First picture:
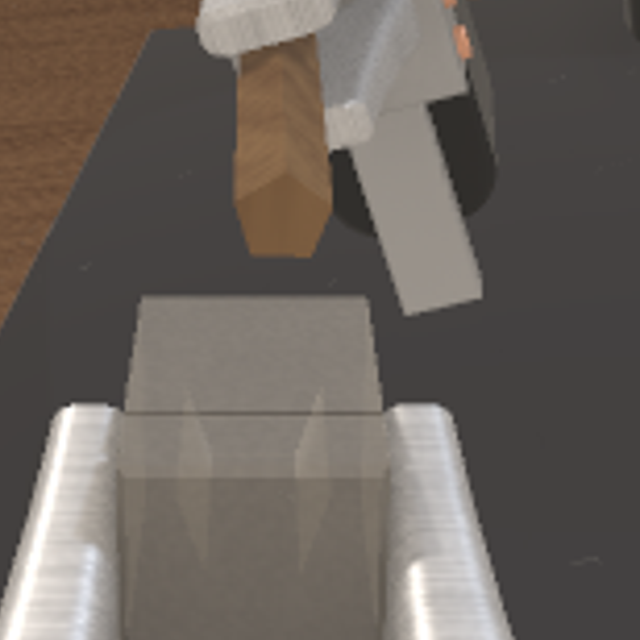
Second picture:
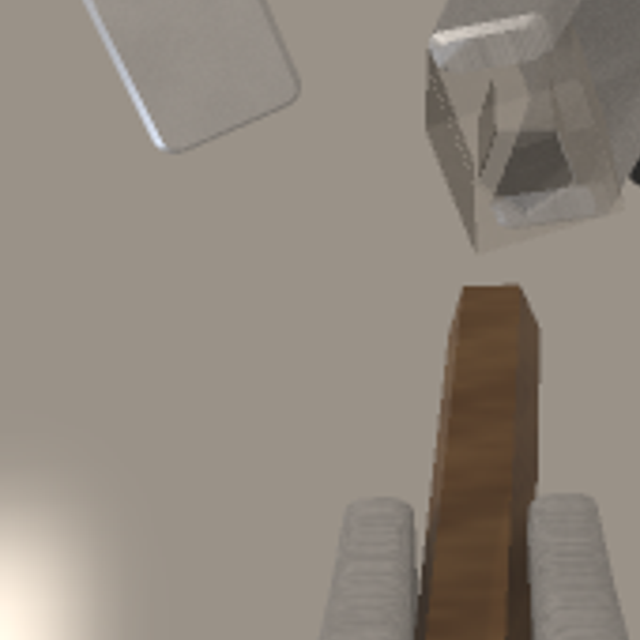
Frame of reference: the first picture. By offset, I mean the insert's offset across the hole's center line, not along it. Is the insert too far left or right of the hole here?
right
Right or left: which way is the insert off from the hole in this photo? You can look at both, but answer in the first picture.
It's off to the right.
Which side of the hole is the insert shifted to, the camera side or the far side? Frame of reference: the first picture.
The camera side, 5.3 mm.
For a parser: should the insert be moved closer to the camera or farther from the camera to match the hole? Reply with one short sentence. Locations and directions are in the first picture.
It should be moved farther from the camera.
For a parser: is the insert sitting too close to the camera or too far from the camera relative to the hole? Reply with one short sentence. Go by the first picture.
It is too close to the camera.
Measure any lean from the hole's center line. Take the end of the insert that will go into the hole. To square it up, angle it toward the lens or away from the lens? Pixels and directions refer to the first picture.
Toward the lens
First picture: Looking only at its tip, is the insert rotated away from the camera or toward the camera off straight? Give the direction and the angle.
Away from the camera, 3.7°
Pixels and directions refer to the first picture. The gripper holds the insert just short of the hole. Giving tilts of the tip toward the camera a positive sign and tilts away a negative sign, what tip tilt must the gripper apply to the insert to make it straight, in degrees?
+3.7°
